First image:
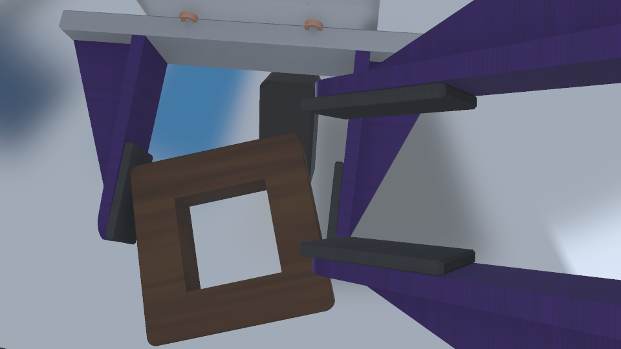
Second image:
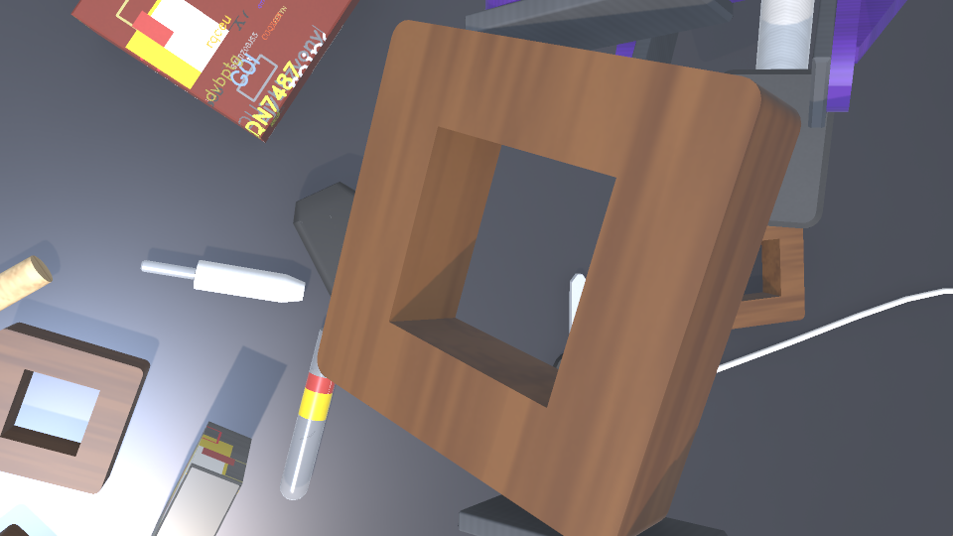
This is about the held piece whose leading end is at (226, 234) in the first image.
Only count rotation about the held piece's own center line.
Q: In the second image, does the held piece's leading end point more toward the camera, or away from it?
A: Away

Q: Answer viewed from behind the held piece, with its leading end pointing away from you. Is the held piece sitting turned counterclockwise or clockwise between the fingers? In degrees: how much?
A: Clockwise, 18.2°
